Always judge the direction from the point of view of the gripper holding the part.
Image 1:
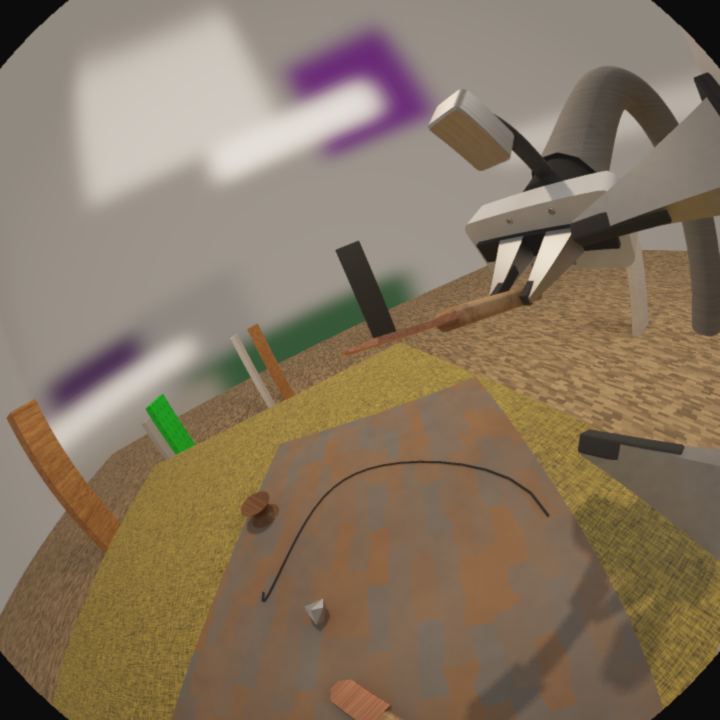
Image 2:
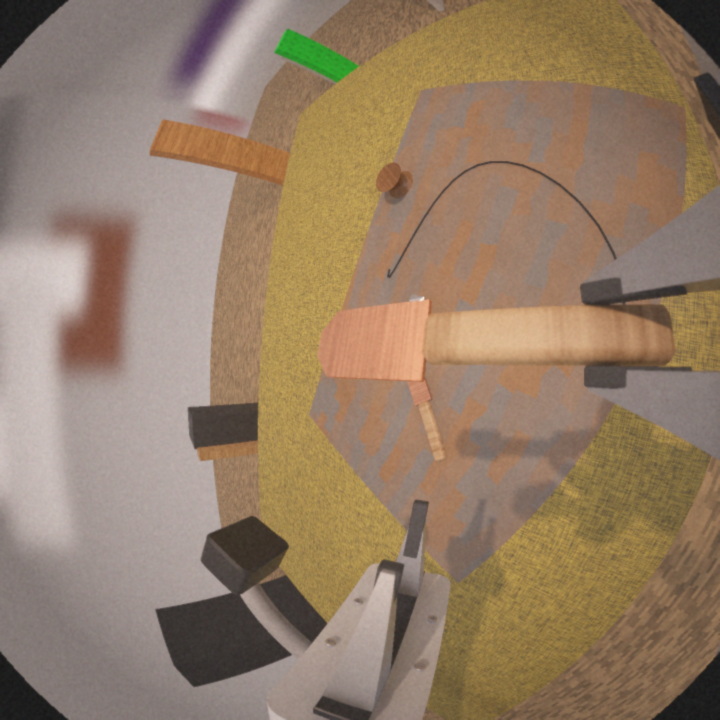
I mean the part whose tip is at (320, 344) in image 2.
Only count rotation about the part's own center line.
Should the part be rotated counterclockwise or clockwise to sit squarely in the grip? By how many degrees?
counterclockwise, 14.6 degrees

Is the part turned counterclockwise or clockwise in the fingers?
clockwise
